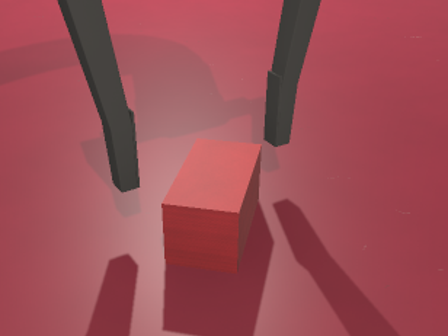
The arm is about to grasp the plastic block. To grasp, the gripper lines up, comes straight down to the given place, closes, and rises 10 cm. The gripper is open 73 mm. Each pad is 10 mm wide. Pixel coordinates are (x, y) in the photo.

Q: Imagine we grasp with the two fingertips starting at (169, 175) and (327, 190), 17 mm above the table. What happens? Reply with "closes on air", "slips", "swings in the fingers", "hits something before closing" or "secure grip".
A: secure grip
